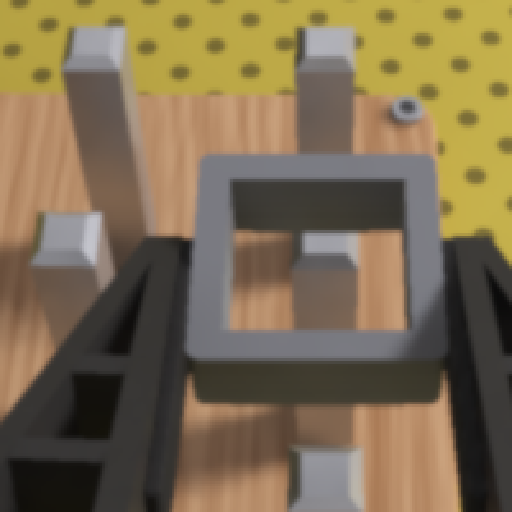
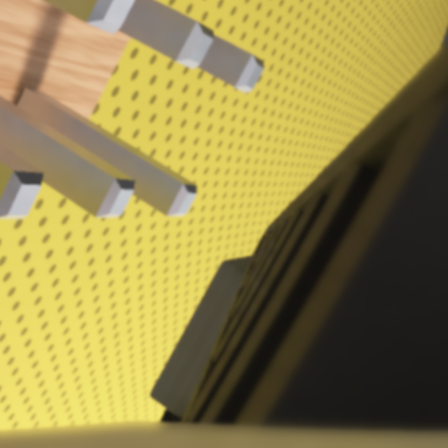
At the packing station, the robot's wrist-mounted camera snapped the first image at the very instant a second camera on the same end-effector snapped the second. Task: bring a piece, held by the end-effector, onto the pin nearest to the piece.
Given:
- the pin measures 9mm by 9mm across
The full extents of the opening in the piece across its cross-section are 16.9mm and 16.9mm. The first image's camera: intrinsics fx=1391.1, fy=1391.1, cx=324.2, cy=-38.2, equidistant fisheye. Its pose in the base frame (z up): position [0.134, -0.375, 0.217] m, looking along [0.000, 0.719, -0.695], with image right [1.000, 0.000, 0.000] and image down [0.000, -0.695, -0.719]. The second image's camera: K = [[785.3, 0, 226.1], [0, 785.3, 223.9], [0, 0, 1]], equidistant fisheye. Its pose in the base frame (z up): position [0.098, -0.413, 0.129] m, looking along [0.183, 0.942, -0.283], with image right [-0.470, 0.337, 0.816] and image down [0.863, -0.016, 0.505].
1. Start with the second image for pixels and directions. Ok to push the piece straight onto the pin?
Yes. It's lined up and straight, so slide it straight on.
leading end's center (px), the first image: (317, 303)
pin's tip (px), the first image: (325, 474)
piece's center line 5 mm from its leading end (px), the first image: (317, 275)
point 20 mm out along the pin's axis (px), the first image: (325, 397)
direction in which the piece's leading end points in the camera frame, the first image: [0.00, 0.72, 0.70]
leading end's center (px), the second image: (212, 319)
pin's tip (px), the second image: (24, 200)
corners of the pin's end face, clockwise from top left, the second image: (22, 184), (41, 185), (27, 215), (7, 215)
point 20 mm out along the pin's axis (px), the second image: (116, 263)
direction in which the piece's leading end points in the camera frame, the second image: [-0.82, -0.50, 0.28]
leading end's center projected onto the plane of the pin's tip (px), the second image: (30, 196)
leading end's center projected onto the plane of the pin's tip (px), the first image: (319, 466)
